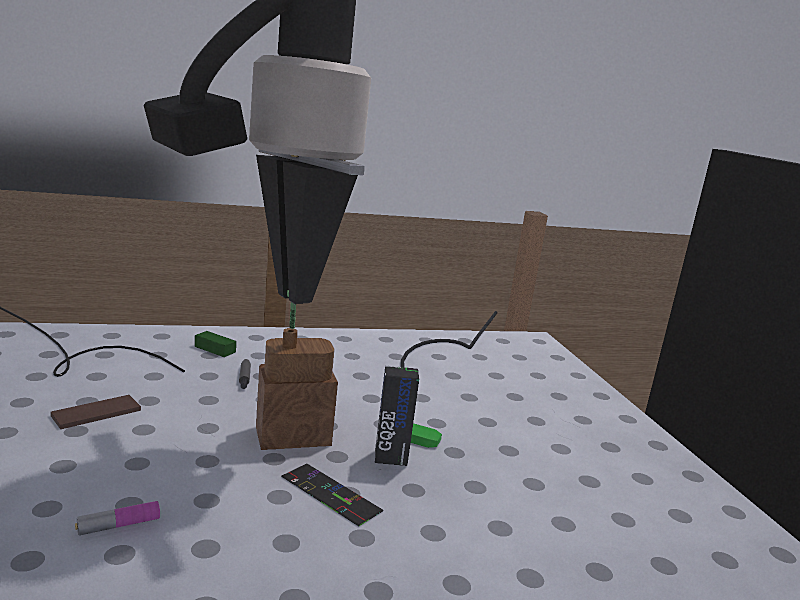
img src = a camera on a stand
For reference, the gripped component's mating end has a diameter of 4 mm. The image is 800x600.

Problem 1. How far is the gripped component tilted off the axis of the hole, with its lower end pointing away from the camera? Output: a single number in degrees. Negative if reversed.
4
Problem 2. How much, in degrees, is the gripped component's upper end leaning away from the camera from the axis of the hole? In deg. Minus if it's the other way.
-4
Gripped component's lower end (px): [292, 327]
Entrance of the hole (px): [290, 330]
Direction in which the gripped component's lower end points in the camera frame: [-0.11, 0.92, 0.37]
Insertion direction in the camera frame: [-0.12, 0.94, 0.31]
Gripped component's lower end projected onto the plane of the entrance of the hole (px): [291, 331]
